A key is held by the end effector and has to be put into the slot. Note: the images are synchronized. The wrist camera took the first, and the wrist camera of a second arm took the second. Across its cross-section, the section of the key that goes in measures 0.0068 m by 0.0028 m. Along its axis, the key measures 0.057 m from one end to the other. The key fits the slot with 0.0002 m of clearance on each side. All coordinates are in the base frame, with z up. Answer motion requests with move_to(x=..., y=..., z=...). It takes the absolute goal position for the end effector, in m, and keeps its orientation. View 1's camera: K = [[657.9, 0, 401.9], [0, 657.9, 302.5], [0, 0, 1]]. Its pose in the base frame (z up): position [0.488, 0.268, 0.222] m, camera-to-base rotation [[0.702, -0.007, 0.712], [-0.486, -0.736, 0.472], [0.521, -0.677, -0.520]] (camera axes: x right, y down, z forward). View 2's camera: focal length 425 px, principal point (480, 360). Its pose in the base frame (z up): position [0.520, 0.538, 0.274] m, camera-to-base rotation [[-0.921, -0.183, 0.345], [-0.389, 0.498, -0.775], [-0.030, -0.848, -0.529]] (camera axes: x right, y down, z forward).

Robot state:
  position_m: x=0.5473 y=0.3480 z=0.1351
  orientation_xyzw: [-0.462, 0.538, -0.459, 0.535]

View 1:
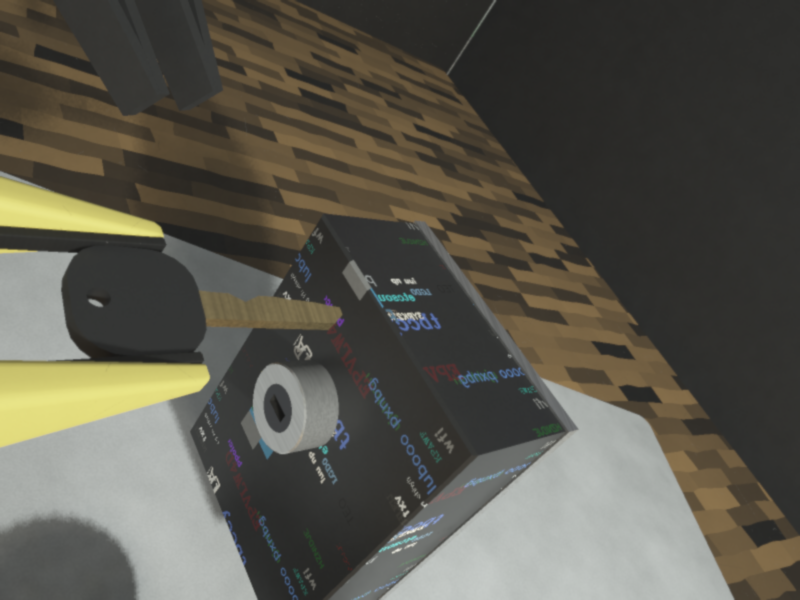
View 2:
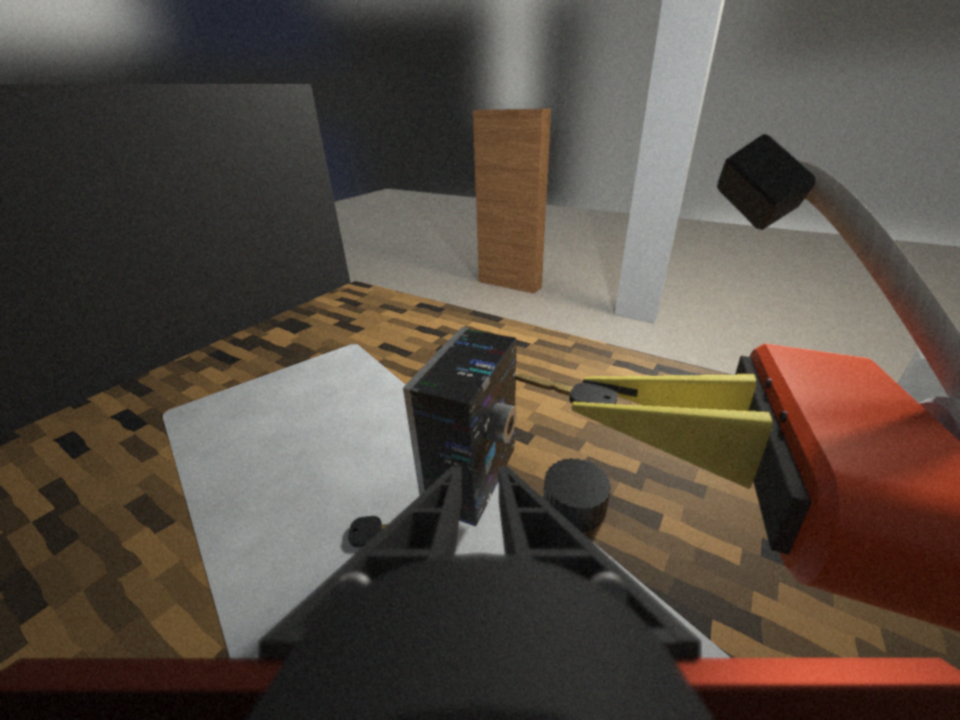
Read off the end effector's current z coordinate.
0.1351 m
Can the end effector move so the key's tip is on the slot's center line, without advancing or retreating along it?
move_to(x=0.5473, y=0.3483, z=0.0982)
